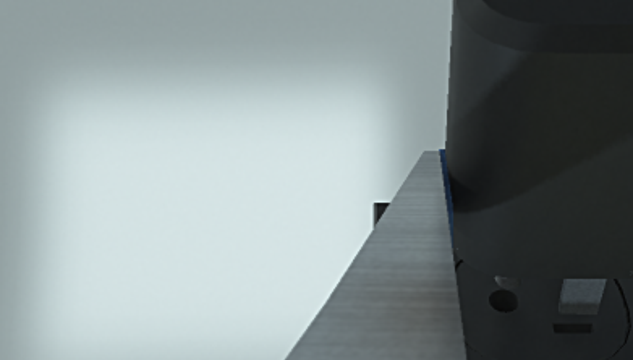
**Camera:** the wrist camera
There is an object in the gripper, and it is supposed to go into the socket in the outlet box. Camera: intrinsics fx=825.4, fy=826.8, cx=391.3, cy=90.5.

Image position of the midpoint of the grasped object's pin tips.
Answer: (542, 280)

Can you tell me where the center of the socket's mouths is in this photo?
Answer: (537, 300)

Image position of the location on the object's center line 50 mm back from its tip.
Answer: (584, 56)

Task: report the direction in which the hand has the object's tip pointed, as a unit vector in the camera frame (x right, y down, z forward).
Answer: [0.01, 0.75, 0.66]

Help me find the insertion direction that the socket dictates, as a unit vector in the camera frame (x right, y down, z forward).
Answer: [0.01, 0.84, 0.55]

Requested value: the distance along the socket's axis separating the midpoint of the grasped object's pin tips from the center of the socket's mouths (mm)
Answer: 3.6 mm

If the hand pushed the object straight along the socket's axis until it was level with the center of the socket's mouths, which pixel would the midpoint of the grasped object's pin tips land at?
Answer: (540, 294)

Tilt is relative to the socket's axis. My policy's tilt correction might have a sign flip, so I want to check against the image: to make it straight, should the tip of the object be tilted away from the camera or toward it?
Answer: The tip should be tilted toward the camera.

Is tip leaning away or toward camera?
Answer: away

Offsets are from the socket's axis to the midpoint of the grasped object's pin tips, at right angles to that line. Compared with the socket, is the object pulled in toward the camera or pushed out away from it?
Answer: Pushed out

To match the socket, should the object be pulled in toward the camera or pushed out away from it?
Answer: Pulled in

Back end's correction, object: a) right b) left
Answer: b

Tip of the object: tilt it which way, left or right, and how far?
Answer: 2° to the right
